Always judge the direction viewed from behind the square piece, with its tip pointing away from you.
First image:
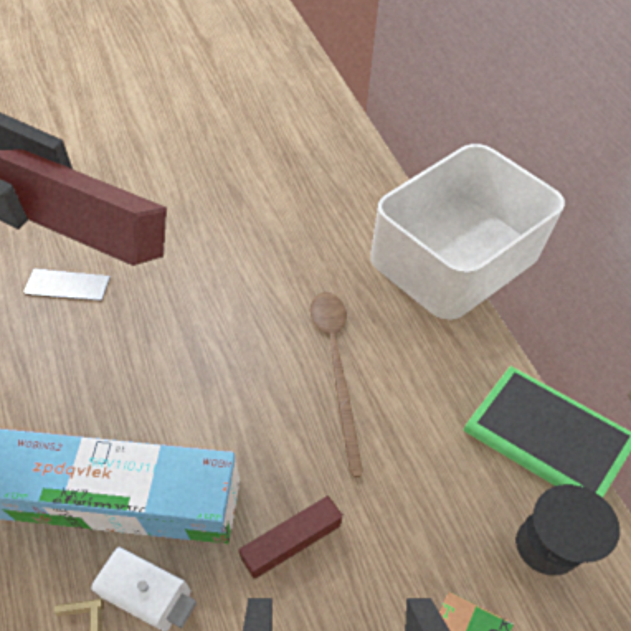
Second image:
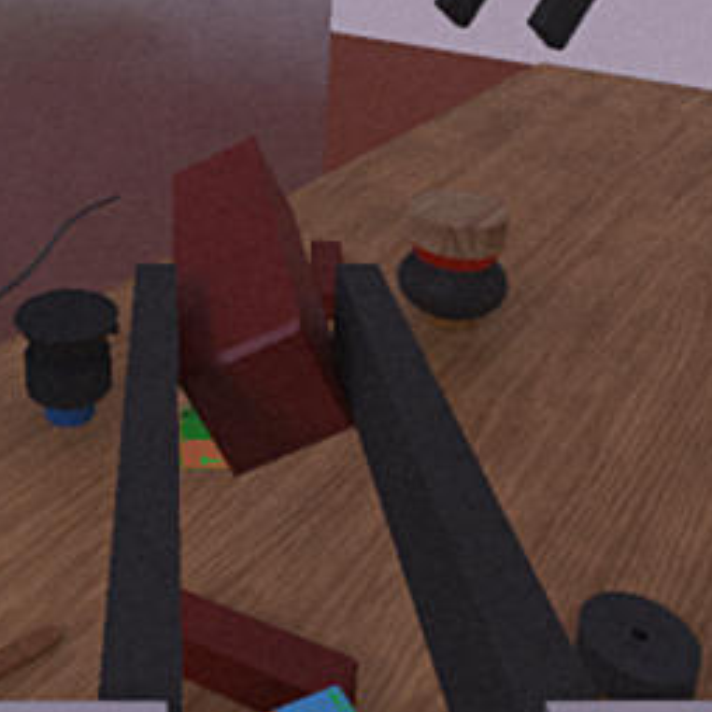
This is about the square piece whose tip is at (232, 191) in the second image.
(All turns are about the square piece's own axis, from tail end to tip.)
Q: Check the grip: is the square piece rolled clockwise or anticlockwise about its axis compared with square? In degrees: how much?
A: anticlockwise, 28°
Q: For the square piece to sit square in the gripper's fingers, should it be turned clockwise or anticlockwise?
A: clockwise
